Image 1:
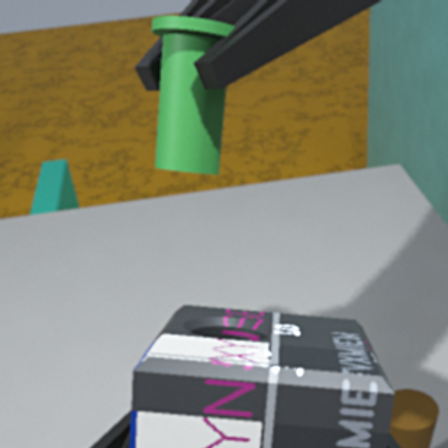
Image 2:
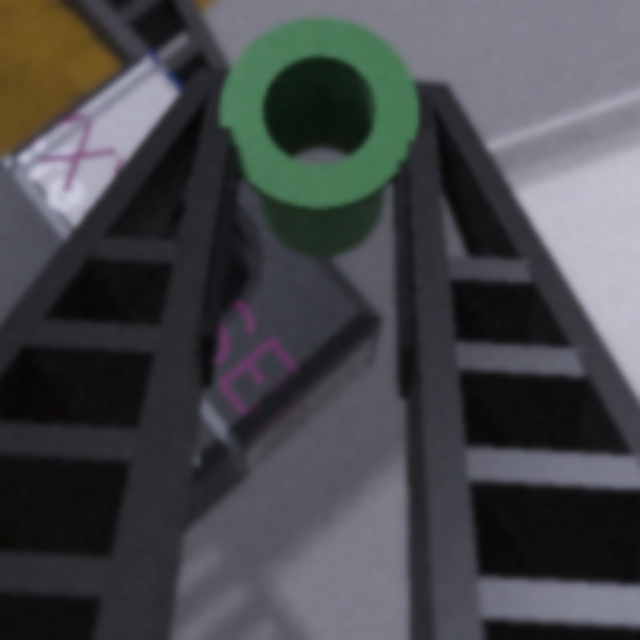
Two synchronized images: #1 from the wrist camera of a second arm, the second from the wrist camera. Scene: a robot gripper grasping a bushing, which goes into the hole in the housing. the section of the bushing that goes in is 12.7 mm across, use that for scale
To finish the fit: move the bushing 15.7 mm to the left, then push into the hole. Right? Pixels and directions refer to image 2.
Yes. It's already straight, so go ahead.
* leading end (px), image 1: [187, 171]
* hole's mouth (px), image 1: [229, 328]
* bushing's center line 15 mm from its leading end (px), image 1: [193, 91]
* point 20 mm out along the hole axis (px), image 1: [237, 225]
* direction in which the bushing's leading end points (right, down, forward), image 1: [-0.11, 0.96, 0.26]
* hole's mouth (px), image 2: [187, 259]
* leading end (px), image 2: [322, 195]
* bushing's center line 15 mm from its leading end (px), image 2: [320, 150]
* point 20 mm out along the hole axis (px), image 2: [174, 211]
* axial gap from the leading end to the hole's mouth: 28.7 mm
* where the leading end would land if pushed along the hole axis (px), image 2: [319, 266]
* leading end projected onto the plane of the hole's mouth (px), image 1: [179, 311]

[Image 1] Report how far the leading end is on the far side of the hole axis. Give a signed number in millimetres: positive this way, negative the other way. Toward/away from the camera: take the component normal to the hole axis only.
12.0

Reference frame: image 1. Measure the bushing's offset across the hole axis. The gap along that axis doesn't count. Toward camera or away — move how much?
12.0 mm toward the camera.
